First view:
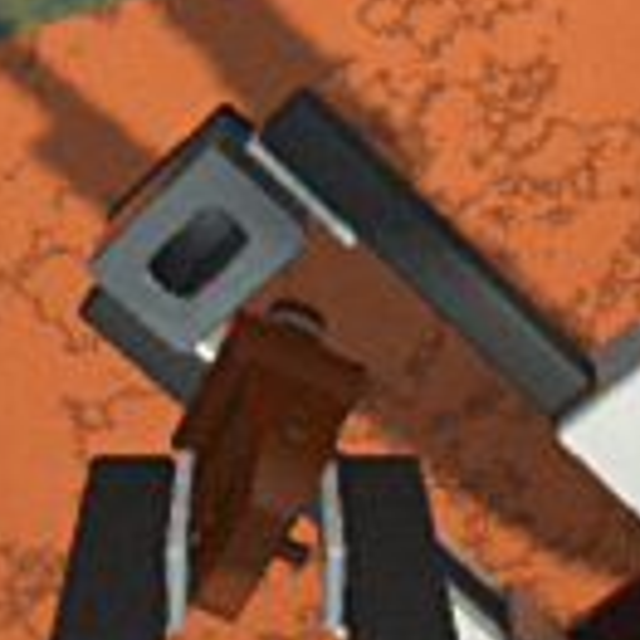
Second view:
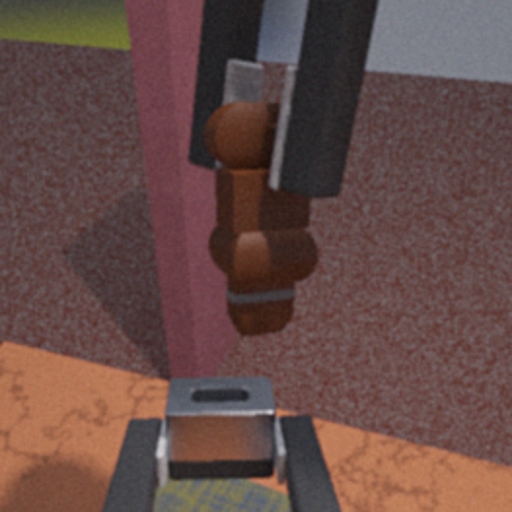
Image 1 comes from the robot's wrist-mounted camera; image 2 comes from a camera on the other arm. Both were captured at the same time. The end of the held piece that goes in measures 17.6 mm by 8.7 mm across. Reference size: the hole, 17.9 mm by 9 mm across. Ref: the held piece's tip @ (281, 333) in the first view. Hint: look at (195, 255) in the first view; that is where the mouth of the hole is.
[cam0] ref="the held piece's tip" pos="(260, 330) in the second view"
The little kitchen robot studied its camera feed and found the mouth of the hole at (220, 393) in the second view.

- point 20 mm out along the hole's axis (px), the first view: (179, 310)
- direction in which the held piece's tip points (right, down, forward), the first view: [0.05, -0.44, 0.89]
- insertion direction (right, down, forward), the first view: [0.05, -0.44, 0.89]
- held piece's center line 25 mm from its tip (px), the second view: (261, 238)
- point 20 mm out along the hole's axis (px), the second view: (219, 333)
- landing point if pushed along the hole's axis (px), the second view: (258, 413)
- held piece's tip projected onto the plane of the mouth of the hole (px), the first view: (293, 261)
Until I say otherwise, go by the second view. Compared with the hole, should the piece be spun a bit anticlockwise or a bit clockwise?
clockwise
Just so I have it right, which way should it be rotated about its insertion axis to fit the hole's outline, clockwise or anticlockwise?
Clockwise
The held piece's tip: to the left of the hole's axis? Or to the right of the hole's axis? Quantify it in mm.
11 mm right
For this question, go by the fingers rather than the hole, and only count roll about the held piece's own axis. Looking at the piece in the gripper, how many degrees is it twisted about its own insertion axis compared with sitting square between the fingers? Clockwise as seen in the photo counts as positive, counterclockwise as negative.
25°
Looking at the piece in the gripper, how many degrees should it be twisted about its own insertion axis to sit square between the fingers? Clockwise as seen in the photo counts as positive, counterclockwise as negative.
-25°
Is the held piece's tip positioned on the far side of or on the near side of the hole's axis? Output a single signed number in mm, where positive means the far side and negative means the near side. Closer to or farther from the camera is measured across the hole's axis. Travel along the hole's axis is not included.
-12
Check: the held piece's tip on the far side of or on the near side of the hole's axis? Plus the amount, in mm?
12 mm to the near side
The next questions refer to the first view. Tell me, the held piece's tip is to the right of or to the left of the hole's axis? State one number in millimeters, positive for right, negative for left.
16
